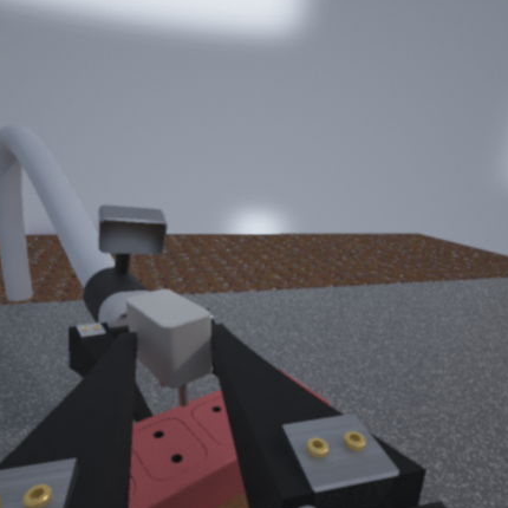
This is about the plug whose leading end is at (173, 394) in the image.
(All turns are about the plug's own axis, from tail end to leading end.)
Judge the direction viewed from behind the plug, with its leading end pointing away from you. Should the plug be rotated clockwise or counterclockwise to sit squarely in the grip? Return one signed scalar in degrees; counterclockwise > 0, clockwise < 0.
-27
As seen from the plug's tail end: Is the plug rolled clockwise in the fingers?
No
